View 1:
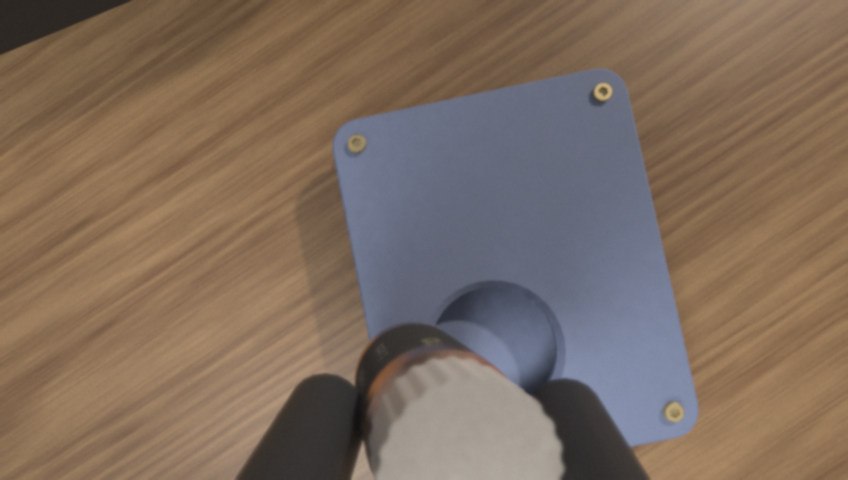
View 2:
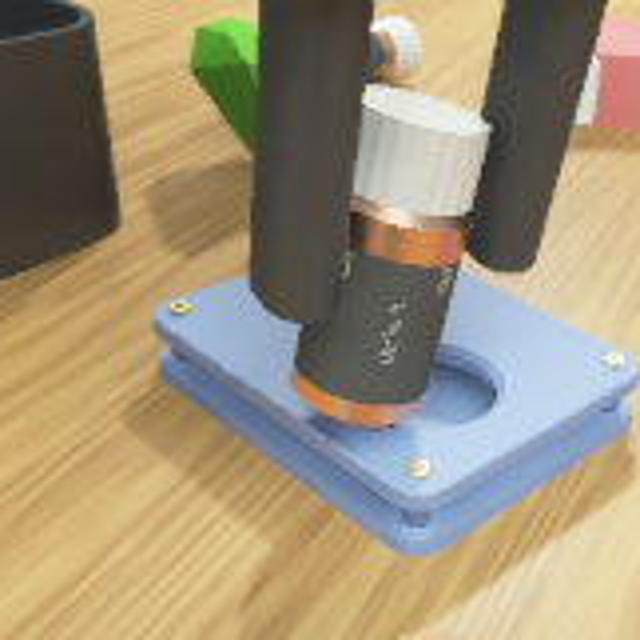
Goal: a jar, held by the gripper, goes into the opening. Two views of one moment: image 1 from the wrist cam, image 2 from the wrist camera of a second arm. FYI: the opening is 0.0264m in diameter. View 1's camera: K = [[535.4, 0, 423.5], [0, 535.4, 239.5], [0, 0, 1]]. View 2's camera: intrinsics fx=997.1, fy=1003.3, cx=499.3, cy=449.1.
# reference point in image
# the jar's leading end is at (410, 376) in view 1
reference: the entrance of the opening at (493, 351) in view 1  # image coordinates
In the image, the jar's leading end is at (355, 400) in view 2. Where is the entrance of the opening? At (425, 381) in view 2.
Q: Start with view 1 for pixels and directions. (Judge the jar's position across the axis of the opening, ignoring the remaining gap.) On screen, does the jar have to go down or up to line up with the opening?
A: Up
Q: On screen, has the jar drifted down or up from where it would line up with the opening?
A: Down
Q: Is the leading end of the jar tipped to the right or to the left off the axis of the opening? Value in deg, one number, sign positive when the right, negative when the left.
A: -11.9
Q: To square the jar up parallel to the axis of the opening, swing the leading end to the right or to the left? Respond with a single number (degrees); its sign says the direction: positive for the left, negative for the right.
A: -11.9
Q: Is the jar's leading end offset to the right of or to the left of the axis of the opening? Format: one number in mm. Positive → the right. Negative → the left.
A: -17.0
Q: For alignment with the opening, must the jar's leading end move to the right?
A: Yes
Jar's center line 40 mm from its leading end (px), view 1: (455, 445)
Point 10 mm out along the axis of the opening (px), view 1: (498, 360)
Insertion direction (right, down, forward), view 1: [0.04, 0.05, 1.00]
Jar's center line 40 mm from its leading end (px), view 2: (408, 167)
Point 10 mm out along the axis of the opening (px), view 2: (428, 333)
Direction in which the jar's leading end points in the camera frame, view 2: [-0.26, 0.84, 0.47]
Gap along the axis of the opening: 3.8 mm
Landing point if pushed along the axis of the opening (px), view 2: (355, 419)
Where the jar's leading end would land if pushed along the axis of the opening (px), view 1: (411, 372)
